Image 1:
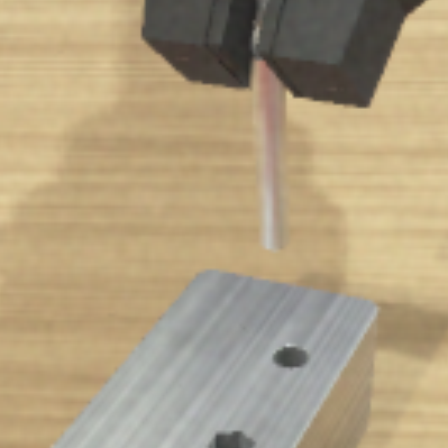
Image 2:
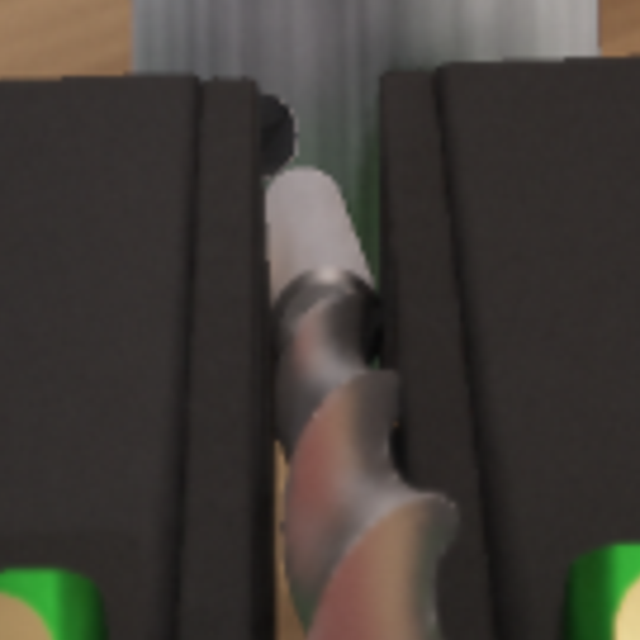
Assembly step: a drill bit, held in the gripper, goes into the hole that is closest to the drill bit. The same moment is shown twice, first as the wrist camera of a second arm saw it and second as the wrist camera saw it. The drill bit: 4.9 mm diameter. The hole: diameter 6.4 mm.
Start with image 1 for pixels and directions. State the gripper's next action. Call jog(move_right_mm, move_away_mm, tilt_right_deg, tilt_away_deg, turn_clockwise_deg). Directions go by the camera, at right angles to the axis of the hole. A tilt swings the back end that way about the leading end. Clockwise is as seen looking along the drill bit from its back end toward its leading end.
jog(3.0, -1.0, 3, 5, 0)
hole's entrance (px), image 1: (290, 356)
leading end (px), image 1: (275, 243)
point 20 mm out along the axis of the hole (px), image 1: (294, 252)
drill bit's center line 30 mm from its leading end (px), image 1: (267, 62)
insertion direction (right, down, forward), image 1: [0.05, 0.74, 0.67]
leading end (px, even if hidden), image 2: (302, 206)
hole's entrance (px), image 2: (255, 136)
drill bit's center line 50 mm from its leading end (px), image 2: (357, 468)
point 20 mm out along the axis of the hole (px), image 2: (251, 206)
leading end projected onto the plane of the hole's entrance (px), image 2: (297, 133)
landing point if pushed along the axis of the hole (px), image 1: (273, 353)

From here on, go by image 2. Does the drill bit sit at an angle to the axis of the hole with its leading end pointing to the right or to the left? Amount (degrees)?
left, 0.8 degrees

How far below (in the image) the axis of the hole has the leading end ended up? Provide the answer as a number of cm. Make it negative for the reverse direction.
-0.02
